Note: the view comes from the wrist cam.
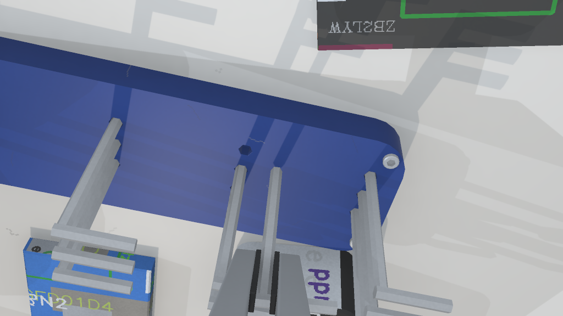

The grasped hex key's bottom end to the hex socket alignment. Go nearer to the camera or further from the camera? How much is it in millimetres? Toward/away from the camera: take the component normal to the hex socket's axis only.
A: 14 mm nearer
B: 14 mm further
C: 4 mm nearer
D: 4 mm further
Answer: C
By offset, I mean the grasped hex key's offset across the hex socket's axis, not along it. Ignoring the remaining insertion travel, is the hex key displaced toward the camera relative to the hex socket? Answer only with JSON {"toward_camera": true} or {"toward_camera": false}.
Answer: {"toward_camera": false}
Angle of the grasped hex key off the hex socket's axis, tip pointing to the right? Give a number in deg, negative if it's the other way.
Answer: 0
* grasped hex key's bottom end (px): x=276, y=170
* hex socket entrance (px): x=245, y=150
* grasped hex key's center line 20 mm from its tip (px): x=271, y=217
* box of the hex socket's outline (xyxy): [238, 145, 251, 155]
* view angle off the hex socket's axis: 37°
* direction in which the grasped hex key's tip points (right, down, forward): [0.06, -0.60, 0.80]
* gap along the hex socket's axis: 2 mm
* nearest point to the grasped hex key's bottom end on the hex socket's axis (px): x=244, y=153
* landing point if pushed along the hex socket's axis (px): x=276, y=167
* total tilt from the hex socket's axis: 0°
